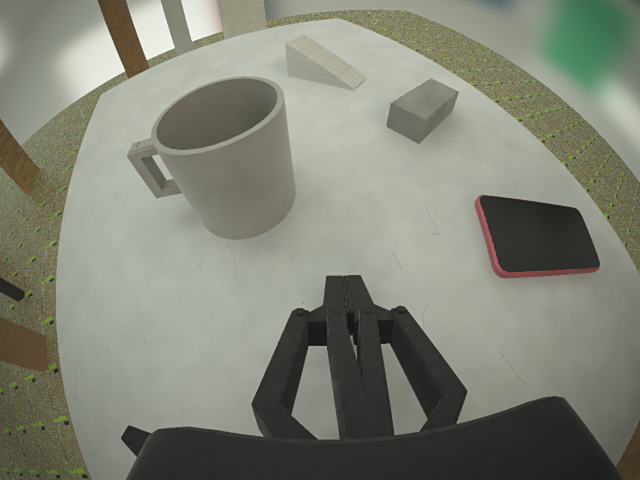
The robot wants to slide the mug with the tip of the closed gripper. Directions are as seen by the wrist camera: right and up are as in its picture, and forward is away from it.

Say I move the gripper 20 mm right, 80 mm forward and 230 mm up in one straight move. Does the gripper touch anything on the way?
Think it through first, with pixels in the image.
Path of the gripper's tip: [343, 285] to [351, 50]
Height above the table: 7 mm to 50 mm
Nothing is in the way.
Answer: No
